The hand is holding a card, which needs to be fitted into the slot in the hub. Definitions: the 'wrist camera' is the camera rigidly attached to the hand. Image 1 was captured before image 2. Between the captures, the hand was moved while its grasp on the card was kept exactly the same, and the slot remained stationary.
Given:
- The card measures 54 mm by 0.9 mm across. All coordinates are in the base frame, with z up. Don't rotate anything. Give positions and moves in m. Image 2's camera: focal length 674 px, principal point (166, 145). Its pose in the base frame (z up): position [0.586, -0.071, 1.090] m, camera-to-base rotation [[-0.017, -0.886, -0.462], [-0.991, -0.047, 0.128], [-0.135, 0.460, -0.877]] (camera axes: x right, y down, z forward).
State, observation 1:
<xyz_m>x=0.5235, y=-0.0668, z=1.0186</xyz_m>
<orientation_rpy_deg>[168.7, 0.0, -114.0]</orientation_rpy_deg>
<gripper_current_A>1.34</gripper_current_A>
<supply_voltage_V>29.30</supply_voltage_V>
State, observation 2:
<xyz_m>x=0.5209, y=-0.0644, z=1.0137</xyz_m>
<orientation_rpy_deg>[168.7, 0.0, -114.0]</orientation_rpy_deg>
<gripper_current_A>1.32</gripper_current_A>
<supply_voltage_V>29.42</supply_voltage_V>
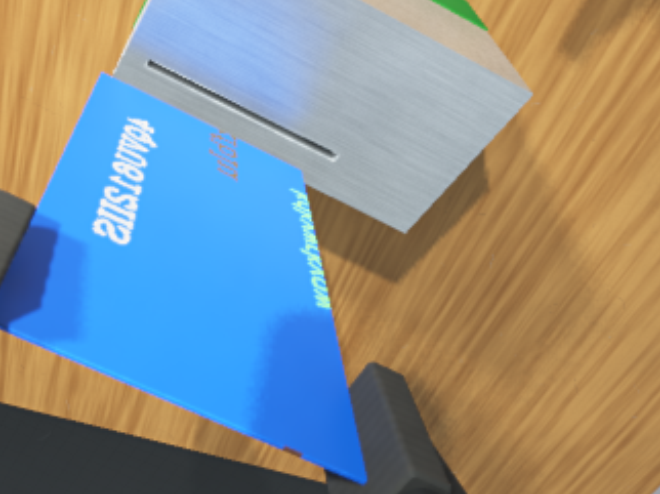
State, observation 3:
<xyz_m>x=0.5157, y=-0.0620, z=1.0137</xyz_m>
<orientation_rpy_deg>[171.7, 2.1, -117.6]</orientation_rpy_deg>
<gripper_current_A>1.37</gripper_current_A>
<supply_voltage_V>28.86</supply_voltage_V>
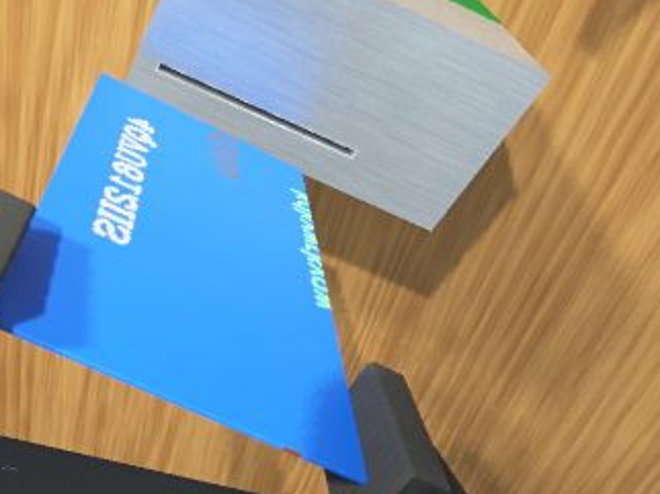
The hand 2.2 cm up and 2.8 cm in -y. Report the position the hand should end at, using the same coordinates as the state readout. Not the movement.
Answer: x=0.5157, y=-0.0900, z=1.0357
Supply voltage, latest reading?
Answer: 28.86 V
